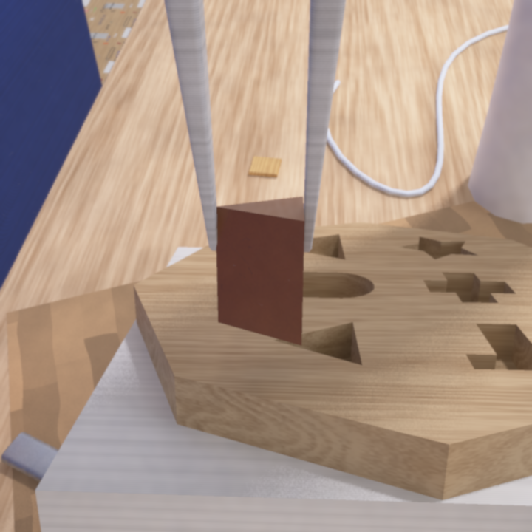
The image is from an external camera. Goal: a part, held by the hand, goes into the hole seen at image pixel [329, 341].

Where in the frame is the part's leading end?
[273, 323]
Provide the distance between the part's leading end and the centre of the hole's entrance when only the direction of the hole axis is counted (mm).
20 mm
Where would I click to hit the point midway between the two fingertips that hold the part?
[260, 247]
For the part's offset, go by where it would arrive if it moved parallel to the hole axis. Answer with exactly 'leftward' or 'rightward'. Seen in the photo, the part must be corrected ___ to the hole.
rightward
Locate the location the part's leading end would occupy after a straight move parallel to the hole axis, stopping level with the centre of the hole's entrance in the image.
[273, 372]
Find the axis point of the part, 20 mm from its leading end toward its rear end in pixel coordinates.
[273, 269]
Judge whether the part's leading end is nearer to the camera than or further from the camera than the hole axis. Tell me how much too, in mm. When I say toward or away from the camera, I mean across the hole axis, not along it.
Nearer, 27 mm
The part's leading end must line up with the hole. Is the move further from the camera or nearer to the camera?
Further
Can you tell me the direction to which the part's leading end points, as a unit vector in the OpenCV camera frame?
[0.00, 0.94, 0.33]
